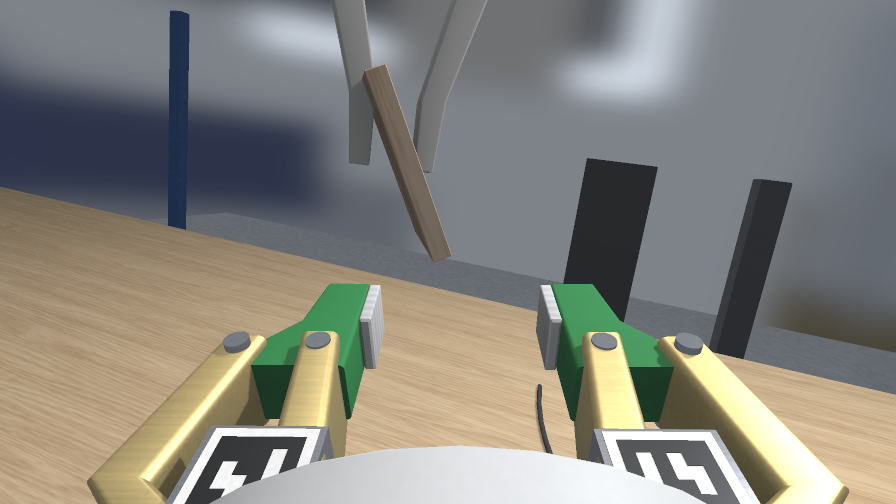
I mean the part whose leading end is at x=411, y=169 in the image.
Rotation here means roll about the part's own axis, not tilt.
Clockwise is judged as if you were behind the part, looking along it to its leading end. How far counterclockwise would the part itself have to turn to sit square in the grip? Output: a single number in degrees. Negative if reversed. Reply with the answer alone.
27

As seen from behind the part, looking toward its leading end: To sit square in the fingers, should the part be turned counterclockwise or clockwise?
counterclockwise

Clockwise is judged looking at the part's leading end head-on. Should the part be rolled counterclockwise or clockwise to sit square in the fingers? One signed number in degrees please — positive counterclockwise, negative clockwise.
-27

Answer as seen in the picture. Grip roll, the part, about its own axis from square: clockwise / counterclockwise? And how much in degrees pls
27° counterclockwise
